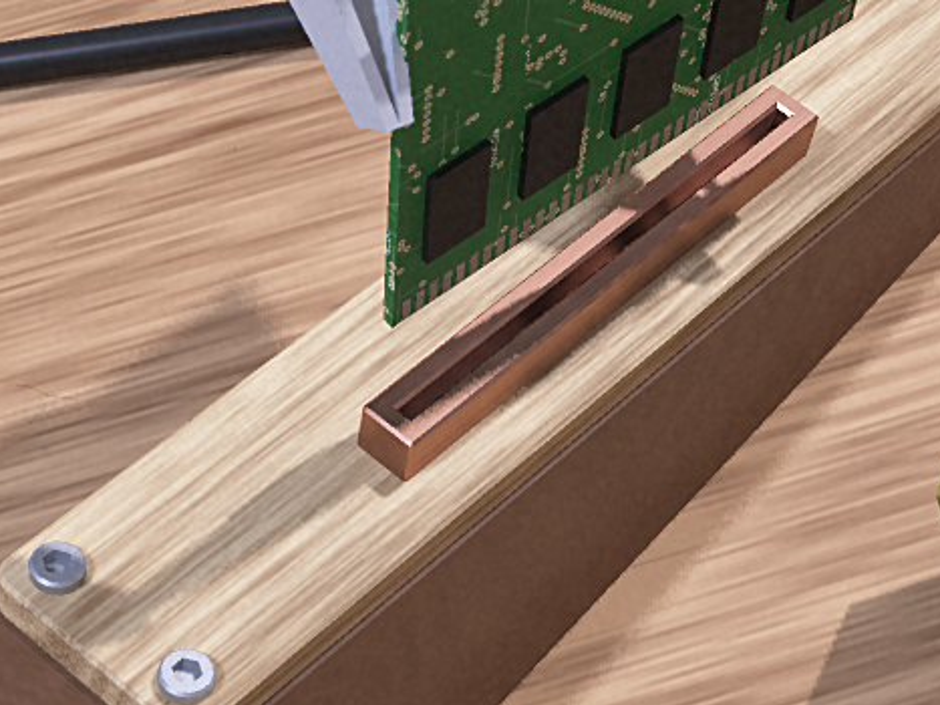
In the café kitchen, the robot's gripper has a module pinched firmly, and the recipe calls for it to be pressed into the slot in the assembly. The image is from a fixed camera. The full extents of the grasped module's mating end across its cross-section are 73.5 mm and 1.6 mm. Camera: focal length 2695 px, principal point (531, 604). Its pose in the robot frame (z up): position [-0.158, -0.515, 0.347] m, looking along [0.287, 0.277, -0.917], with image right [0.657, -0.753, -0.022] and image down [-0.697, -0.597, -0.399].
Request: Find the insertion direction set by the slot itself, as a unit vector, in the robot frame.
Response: [-0.26, 0.00, -0.96]
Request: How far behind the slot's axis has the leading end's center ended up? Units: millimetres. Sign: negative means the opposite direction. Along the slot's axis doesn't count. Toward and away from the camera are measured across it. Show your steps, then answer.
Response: Leading end at (627, 164), slot at (604, 252)
Gap along the axis ≈ 15.3 mm
Pushed straight in, it lands at (604, 251)
Its miss has a component of 0.0 px away from the viewer
Scale that way ≈ 5.98 px/mm
Offset = 0.0 / 5.98 = 0.0 mm
Answer: 0.0
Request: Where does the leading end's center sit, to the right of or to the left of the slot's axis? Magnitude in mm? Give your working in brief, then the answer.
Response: Leading end at (627, 164), slot at (604, 252)
Gap along the axis ≈ 15.3 mm
Pushed straight in, it lands at (604, 251)
Its miss has a component of 0.4 px to the left
Scale that way ≈ 8.19 px/mm
Offset = 0.4 / 8.19 = 0.0 mm
Answer: 0.0 mm
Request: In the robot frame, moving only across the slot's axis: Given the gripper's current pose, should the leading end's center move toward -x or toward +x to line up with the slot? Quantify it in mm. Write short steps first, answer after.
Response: Move to the right ≈ 0.1 mm, along [0.46, -0.88, -0.13]
Move away from the viewer ≈ 0.0 mm, along [0.85, 0.48, -0.23]
x: 0.1 × 0.46 + 0.0 × 0.85 = 0.0 mm
Answer: 0.0 mm
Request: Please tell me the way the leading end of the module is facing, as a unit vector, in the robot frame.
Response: [-0.14, 0.01, -0.99]
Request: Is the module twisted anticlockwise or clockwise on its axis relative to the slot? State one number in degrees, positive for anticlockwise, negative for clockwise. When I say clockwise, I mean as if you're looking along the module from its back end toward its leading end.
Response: -8
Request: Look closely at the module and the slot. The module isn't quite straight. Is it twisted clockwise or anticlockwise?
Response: clockwise
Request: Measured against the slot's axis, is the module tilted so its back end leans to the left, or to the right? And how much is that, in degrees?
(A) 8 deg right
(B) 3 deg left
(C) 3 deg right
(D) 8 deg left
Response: B
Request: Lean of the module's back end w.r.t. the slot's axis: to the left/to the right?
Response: left
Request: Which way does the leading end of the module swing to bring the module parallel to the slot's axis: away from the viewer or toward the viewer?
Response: toward
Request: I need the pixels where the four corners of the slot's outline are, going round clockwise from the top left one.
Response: (404, 401), (772, 109), (784, 117), (417, 411)
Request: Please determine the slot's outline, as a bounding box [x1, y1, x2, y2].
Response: [404, 109, 784, 411]
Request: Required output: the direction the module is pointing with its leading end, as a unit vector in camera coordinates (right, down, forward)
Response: [-0.07, 0.48, 0.87]
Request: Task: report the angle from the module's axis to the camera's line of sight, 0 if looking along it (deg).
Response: 39
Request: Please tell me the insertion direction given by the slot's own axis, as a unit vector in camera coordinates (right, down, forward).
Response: [-0.15, 0.57, 0.81]
